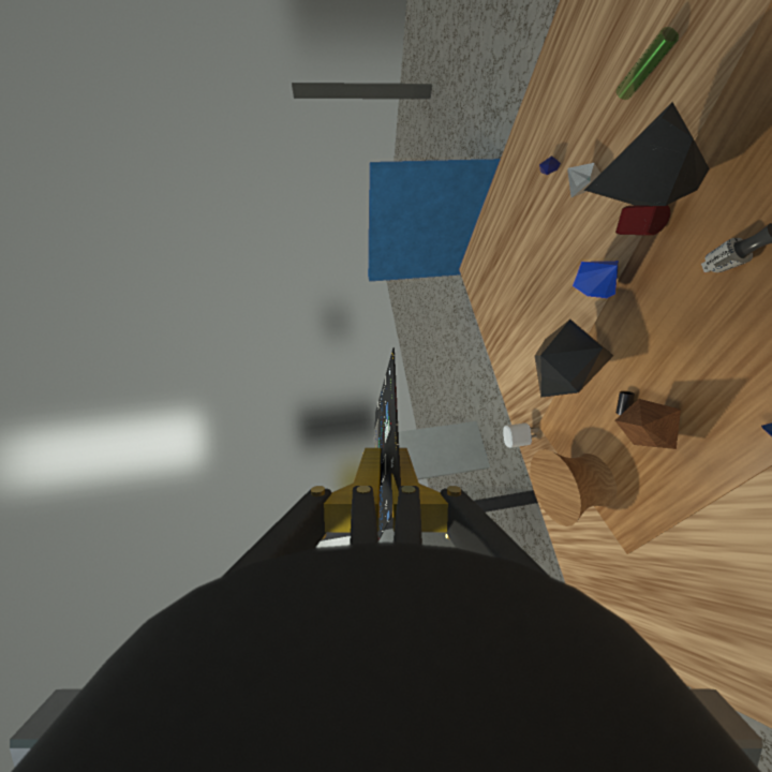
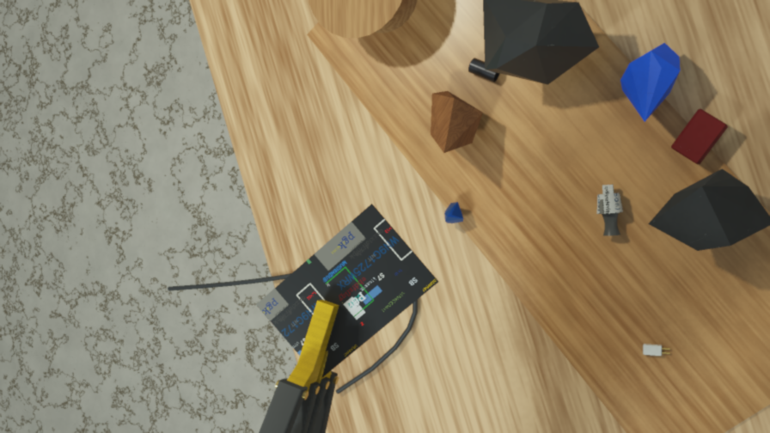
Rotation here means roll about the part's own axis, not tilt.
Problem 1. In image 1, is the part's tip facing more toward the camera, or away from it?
Away
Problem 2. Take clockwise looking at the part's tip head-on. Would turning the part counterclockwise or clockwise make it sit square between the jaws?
Clockwise
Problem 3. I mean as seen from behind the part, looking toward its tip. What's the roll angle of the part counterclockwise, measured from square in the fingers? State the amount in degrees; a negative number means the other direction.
-12
